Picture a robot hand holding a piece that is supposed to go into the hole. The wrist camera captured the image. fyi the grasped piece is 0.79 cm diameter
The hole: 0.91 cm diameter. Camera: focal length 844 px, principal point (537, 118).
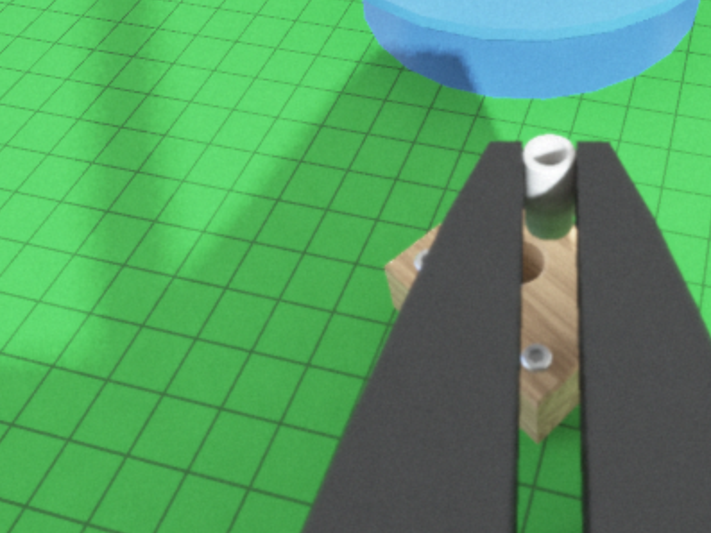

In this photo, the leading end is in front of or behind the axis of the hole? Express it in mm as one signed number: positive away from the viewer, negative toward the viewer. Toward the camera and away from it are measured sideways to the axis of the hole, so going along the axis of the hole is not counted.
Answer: -2.8

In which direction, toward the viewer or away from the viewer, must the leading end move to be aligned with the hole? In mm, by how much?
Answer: Away, 2.8 mm

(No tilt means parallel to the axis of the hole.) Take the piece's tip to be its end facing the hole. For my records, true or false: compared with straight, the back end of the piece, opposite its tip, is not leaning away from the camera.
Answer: False
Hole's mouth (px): (518, 259)
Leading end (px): (549, 221)
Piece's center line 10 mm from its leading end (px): (549, 178)
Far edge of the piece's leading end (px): (548, 202)
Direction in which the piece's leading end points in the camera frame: [0.01, 0.73, 0.68]
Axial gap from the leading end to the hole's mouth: 14.3 mm
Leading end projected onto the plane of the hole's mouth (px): (549, 272)
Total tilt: 3°
